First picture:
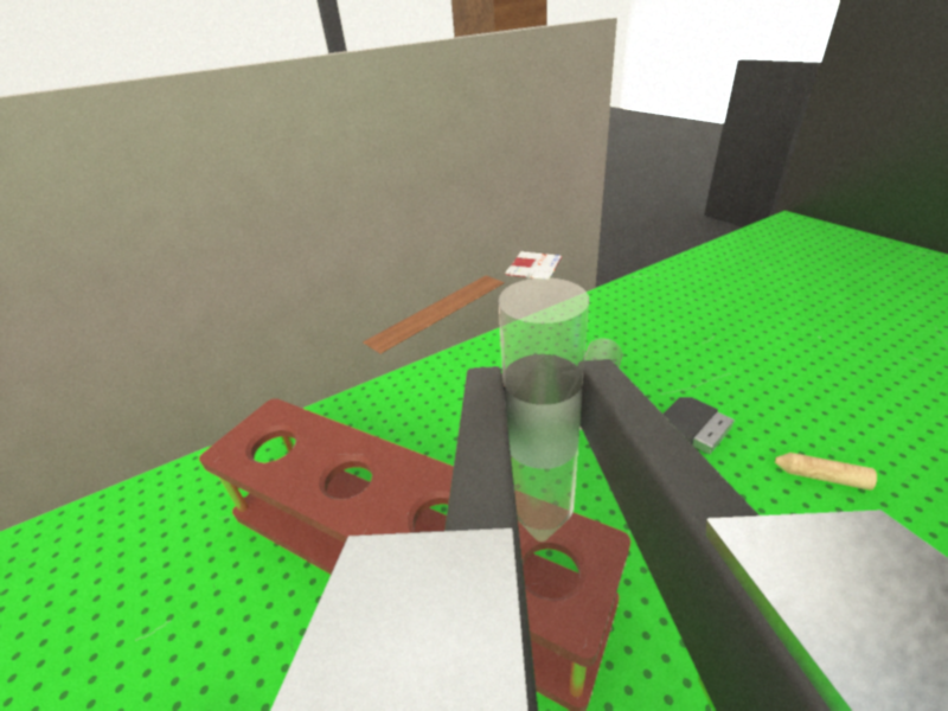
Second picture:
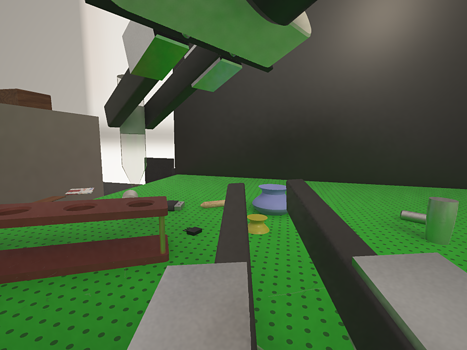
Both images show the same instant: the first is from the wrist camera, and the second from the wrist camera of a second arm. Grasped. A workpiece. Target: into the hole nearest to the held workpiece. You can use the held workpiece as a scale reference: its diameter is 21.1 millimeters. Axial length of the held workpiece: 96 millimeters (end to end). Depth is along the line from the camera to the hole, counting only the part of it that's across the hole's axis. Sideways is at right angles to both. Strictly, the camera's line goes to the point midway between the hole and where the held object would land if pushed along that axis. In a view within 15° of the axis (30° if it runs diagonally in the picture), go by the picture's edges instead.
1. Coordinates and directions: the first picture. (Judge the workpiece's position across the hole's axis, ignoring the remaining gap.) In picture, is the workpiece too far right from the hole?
No

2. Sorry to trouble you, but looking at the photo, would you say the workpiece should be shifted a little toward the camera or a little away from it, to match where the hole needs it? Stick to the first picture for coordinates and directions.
toward

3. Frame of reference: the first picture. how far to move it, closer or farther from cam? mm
closer, 2.0 mm
